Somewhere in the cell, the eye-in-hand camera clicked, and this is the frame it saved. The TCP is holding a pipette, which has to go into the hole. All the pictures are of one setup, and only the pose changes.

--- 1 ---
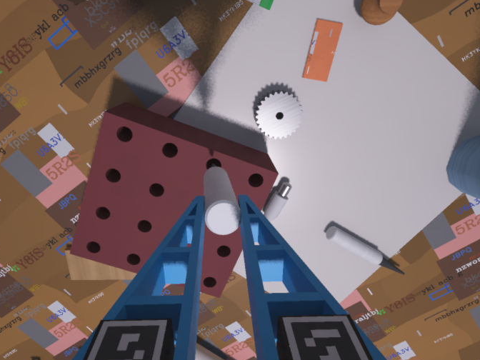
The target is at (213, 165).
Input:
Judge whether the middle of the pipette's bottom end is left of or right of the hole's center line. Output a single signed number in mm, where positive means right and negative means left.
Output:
0

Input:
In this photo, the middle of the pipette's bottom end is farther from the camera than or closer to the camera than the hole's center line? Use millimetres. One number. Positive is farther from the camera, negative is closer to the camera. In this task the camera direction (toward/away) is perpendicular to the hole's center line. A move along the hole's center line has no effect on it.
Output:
-4

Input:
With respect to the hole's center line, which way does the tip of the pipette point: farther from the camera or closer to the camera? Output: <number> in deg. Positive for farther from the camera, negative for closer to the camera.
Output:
8

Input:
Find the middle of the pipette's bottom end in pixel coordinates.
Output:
(213, 165)

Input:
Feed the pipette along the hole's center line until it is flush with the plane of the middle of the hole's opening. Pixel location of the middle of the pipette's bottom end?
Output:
(213, 160)

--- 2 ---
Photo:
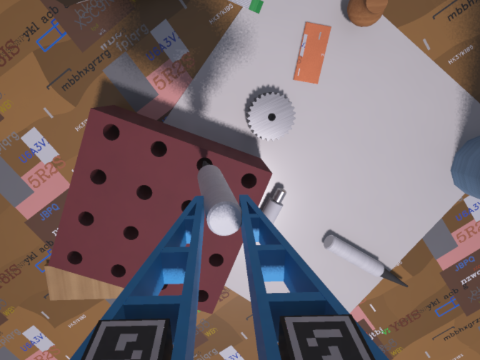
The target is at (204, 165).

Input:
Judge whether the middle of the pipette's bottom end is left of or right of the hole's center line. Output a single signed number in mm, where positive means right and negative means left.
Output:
0

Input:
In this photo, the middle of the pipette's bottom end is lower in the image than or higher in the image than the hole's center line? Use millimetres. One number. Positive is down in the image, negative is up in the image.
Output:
-3

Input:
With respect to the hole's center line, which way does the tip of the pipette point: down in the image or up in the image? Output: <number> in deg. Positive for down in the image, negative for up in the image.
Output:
0

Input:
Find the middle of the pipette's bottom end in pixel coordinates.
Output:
(204, 162)

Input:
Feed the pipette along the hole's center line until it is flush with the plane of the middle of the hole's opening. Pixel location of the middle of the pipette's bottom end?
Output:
(204, 161)

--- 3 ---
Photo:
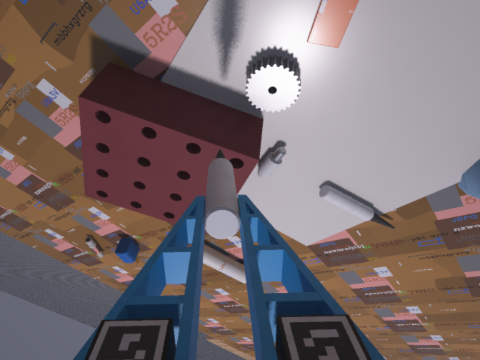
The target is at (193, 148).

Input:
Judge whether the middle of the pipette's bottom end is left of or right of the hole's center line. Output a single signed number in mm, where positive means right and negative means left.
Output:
21

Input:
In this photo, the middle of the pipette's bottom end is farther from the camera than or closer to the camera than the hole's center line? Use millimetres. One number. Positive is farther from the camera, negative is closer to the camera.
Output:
-13

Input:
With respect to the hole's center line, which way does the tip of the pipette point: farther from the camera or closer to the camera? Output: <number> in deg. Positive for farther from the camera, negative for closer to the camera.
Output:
29

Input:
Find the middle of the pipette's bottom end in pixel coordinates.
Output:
(220, 150)

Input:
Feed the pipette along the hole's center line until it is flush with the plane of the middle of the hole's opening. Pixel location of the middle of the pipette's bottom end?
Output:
(221, 144)

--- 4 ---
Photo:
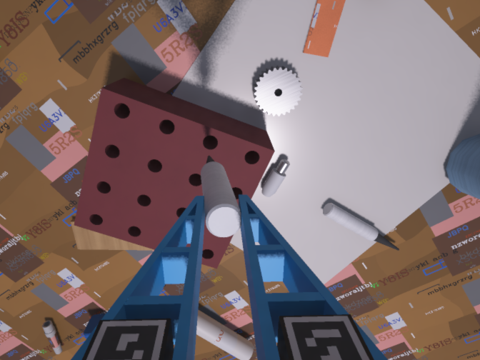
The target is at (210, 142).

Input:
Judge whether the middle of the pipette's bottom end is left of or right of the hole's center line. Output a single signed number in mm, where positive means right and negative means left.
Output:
1

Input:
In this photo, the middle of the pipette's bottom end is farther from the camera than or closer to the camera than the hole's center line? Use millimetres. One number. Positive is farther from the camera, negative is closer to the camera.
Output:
4

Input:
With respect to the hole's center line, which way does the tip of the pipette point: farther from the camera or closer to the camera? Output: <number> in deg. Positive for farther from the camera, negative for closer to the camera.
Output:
9

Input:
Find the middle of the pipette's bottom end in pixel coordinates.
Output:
(209, 156)

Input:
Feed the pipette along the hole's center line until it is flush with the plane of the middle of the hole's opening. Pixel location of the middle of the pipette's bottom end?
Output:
(210, 147)

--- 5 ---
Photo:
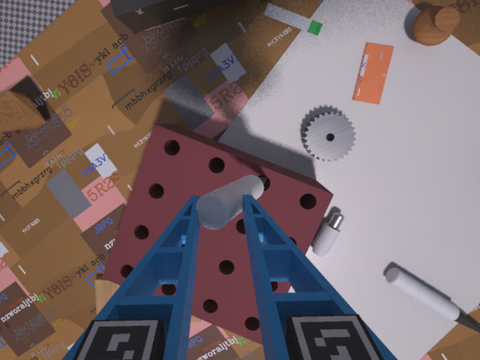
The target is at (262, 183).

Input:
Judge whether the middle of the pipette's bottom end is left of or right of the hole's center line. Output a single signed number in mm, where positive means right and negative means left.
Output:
3

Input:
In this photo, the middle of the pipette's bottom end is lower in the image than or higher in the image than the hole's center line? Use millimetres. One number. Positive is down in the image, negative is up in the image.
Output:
-4

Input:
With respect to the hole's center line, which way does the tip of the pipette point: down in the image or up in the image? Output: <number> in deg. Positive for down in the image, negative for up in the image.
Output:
3

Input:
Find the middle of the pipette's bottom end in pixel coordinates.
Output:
(265, 178)

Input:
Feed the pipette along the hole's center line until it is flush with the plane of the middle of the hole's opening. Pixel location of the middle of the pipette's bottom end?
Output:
(265, 178)

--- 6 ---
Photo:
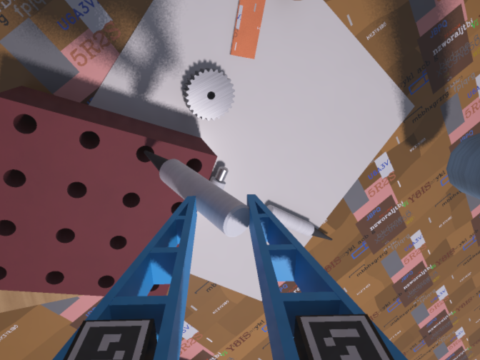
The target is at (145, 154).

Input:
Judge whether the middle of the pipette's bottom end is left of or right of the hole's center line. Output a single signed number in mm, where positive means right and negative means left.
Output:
0

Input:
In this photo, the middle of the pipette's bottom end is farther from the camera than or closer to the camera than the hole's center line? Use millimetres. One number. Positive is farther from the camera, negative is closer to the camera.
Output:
-2

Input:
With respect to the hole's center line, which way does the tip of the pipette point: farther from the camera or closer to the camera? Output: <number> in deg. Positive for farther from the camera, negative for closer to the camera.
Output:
-3

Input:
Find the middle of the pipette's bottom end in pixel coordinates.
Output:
(145, 151)

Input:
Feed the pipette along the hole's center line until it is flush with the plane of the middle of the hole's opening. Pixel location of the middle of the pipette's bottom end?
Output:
(145, 151)
